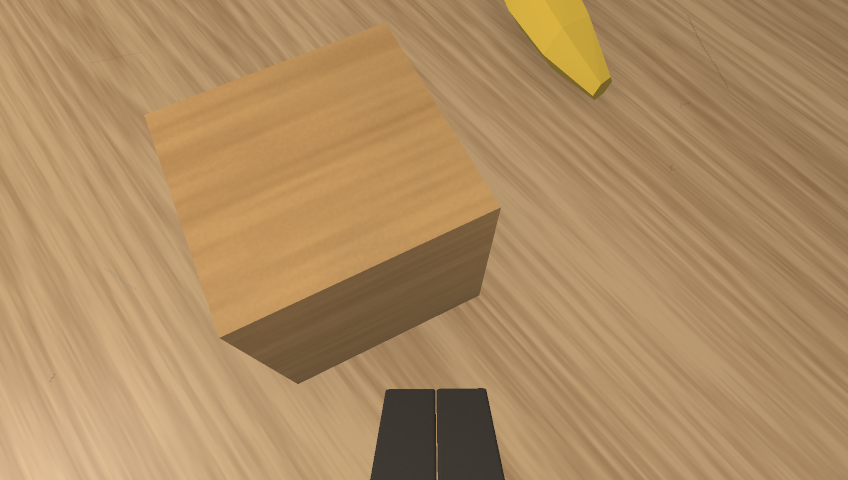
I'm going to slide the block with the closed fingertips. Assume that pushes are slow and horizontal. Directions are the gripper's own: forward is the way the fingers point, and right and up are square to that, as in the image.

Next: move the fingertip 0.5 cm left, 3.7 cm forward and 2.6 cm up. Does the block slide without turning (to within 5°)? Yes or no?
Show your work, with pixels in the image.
The push goes from [436, 405] to [411, 201].
In the image, it goes mostly up.
The center of mass is at [337, 219]. Projected to the push's height, it's at [329, 199].
The push's line passes right of the center of mass.
Pushing up, right of the center of mass, turns it counterclockwise.
Answer: No
